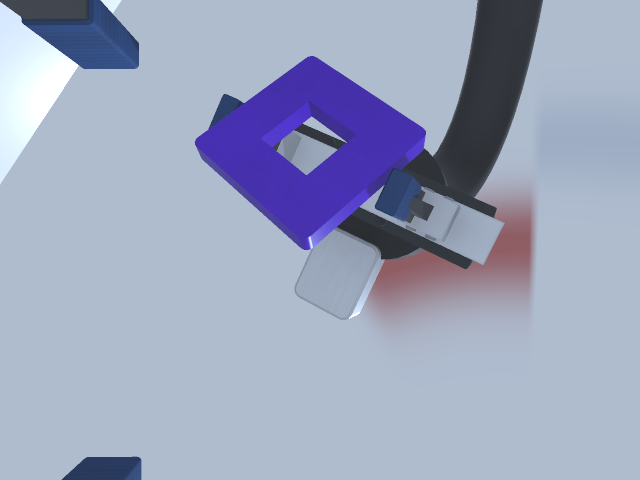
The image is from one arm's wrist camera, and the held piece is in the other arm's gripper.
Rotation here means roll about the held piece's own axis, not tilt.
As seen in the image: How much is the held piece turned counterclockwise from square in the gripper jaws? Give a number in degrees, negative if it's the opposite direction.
-15
